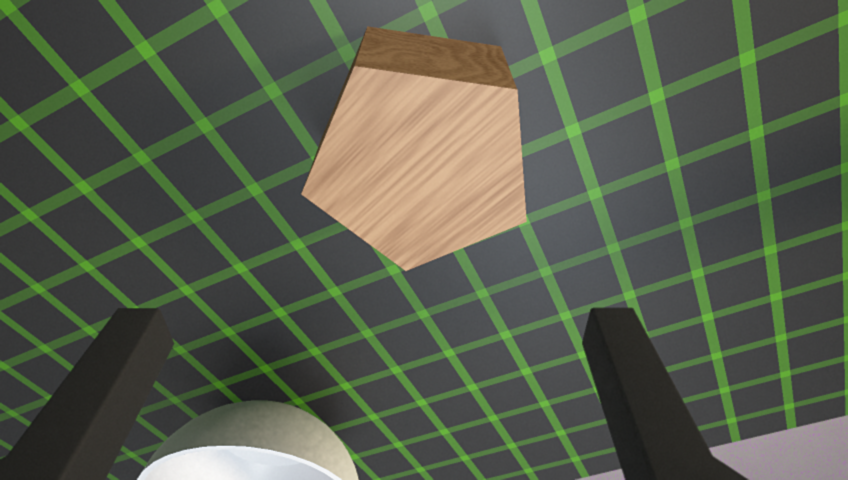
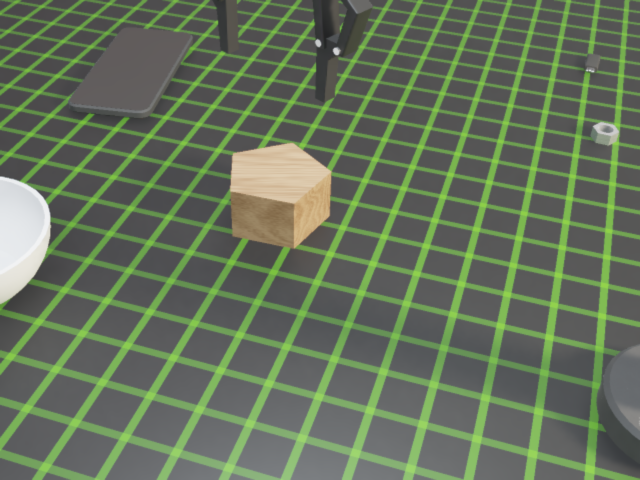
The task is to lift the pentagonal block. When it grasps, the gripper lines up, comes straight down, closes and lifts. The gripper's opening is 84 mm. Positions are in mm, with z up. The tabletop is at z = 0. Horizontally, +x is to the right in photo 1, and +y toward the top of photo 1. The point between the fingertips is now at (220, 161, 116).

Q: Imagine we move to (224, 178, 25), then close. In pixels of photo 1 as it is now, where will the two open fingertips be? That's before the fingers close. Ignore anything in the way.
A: (277, 81) and (540, 81)

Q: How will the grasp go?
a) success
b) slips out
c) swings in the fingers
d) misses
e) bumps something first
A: a
